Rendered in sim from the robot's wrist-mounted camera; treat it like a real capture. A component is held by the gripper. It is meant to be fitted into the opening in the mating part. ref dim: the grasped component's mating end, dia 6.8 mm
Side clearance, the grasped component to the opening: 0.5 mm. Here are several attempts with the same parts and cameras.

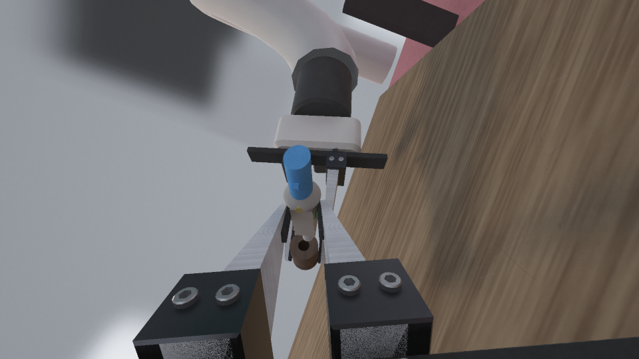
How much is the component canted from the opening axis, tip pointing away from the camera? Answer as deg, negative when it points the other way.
-0.1

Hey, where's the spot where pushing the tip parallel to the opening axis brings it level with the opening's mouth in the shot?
[309, 245]

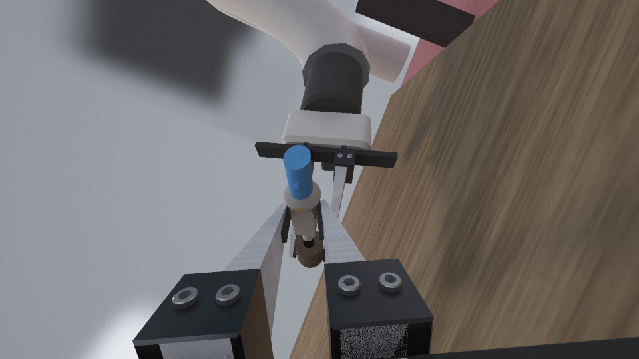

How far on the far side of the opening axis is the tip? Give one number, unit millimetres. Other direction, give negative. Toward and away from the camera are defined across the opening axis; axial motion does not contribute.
0.0

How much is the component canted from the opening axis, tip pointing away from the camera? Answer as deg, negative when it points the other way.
0.0

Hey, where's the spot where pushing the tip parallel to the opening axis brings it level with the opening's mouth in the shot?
[308, 242]

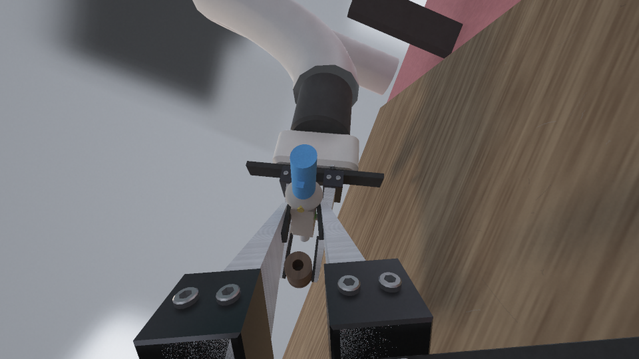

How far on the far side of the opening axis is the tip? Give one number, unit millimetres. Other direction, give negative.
8.2

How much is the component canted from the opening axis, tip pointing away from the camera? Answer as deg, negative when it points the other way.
0.0

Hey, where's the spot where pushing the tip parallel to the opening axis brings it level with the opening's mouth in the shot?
[305, 252]

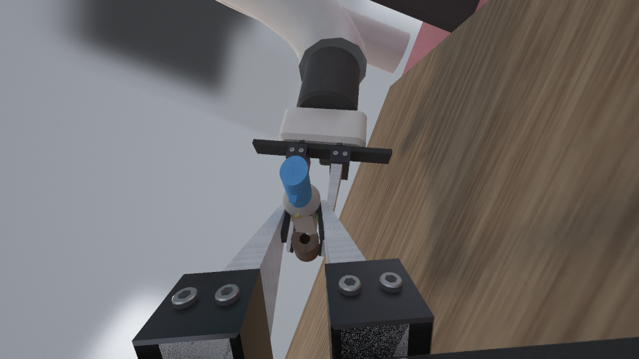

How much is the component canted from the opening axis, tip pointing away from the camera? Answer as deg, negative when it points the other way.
5.2

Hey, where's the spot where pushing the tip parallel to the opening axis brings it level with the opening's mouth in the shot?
[311, 238]

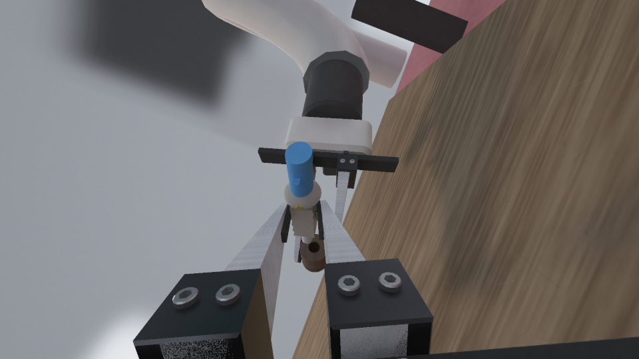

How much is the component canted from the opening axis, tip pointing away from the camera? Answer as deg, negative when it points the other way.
-2.1

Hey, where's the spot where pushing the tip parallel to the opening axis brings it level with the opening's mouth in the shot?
[308, 247]
